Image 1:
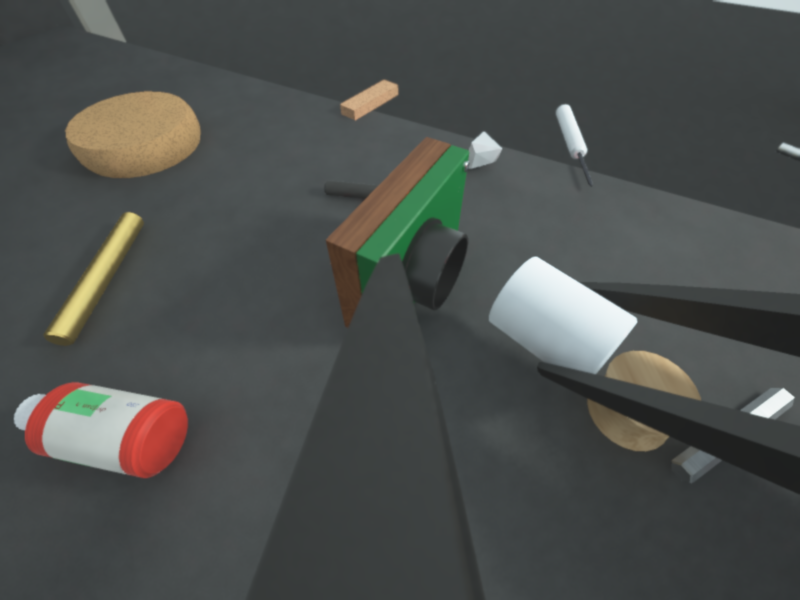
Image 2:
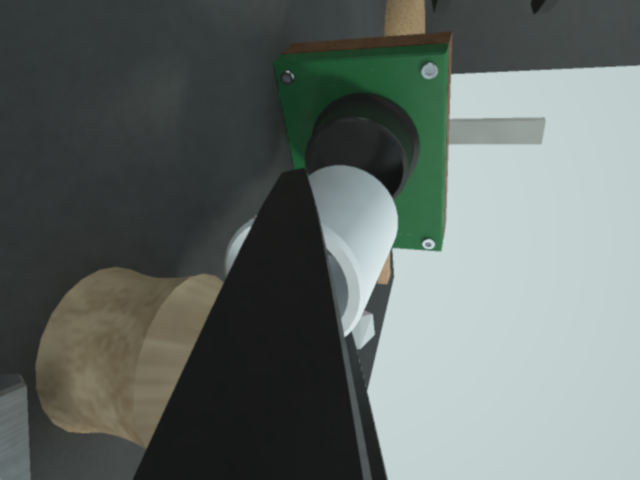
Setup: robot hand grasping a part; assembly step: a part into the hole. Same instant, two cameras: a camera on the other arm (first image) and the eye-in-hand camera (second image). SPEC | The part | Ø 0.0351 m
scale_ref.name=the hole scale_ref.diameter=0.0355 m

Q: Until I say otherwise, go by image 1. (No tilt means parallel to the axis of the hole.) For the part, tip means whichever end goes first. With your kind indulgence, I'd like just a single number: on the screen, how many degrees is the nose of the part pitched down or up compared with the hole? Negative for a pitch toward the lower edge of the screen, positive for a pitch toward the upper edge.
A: +12°
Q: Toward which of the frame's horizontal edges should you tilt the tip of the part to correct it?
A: Toward the bottom edge
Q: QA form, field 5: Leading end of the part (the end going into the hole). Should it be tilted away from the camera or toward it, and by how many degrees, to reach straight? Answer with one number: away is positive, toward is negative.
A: -11°
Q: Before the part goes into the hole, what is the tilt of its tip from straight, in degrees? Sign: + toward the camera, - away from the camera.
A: -11°
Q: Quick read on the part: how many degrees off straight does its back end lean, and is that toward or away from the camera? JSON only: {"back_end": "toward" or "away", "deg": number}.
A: {"back_end": "toward", "deg": 11}
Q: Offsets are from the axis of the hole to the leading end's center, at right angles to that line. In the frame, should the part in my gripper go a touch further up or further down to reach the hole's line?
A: down
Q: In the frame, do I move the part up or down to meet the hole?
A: down
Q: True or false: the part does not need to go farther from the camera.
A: False
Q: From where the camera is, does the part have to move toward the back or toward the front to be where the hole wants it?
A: back
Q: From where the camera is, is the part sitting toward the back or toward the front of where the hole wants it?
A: front
